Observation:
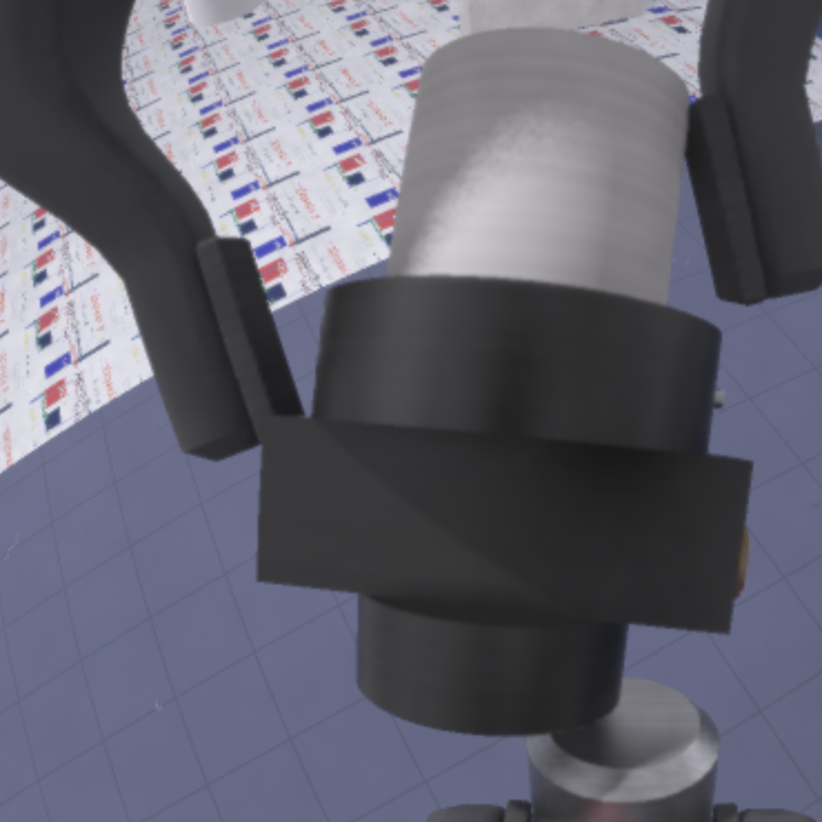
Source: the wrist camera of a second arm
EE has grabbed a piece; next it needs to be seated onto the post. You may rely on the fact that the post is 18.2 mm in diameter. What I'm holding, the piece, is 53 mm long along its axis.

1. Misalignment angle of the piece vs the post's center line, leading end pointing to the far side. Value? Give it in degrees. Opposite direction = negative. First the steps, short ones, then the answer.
If it were straight, the piece would be seen about 56° from end-on
It's seen about 71° from end-on
Its rear end leans 71 - 56 = 15° to the far side, so its leading end points to the near side
So: -15

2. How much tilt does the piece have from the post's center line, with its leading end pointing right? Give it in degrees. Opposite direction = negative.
-7

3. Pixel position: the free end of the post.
[623, 719]

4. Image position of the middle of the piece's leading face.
[488, 685]

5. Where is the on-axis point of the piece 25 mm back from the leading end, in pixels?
[513, 401]

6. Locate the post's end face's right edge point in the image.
[698, 715]

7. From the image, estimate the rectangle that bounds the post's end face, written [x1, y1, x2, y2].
[546, 677, 699, 768]

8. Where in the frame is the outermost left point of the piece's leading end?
[360, 673]

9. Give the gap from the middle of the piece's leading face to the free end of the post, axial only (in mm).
4.2 mm

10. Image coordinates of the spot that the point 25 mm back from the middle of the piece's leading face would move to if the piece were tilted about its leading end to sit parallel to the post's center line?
[468, 408]

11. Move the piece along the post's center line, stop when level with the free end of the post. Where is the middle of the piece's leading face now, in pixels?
[492, 722]
